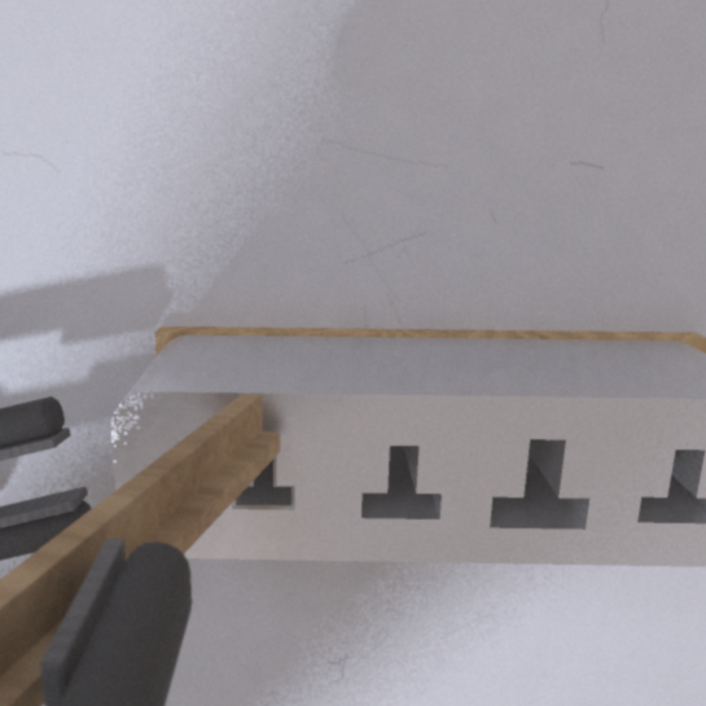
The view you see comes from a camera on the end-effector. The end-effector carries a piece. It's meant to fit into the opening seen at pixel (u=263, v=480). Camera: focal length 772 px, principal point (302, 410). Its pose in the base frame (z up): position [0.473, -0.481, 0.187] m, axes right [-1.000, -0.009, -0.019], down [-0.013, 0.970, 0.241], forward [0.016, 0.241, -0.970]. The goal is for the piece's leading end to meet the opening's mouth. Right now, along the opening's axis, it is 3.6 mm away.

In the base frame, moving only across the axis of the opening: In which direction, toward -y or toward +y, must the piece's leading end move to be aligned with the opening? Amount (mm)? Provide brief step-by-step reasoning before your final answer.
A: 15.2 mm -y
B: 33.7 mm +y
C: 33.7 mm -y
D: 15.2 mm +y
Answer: Move to the right ≈ 4.6 mm, along [-0.98, 0.19, -0.02]
Move further from the camera ≈ 14.6 mm, along [0.19, 0.98, -0.08]
y: 4.6 × 0.19 + 14.6 × 0.98 = 15.2 mm
Answer: D
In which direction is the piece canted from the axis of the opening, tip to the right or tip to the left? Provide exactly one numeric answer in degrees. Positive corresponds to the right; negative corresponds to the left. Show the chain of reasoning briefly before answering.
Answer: Tip at (253, 421)
50 mm back along its center line: (132, 527)
If it were straight, that would be at (225, 534)
The difference has a component of 95.0 px to the left
At about 6.74 px/mm, that's 95.0 / 6.74 = 14.1 mm
Its tail end leans asin(14.1 / 50) = 16° that way, so its tip points to the right
Answer: 16
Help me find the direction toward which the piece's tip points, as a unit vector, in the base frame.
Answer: [-0.29, -0.08, -0.95]
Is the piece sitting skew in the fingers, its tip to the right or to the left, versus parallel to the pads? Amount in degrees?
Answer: Right, 17 deg
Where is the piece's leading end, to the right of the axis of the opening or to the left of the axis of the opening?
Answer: Left
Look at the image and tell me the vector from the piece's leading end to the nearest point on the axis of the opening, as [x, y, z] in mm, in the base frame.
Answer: [-1.7, 15.2, -1.3]
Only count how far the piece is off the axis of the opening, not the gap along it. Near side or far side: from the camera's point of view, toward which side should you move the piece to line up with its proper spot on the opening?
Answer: Far side
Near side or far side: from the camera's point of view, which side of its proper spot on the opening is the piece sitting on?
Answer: Near side
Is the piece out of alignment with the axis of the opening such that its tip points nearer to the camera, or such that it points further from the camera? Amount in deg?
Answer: Nearer, 3 deg
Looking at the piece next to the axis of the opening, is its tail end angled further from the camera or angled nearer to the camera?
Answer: Further
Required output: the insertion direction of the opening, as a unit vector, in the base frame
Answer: [0.00, -0.09, -1.00]
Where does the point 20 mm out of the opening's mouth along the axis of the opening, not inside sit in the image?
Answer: (256, 522)
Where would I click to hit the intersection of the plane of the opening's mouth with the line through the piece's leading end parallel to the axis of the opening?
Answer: (254, 415)
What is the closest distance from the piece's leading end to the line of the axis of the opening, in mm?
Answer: 15.3 mm
